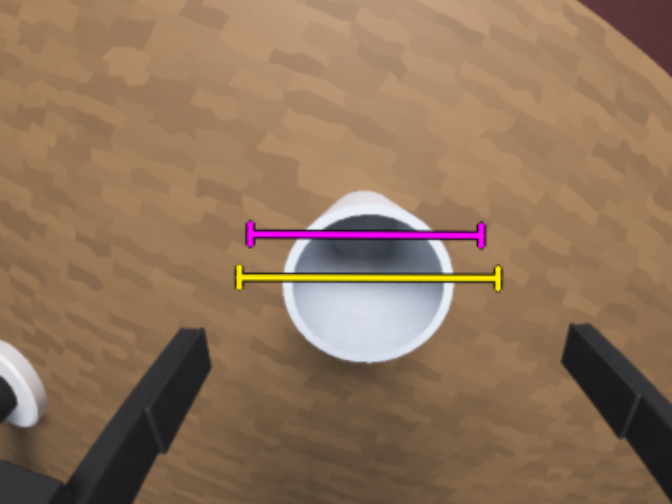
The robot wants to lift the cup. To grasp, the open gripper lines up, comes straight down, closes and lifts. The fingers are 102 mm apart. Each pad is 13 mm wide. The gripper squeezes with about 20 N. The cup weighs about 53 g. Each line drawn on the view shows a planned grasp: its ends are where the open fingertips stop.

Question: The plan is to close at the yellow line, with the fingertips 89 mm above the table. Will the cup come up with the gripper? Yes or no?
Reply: Yes
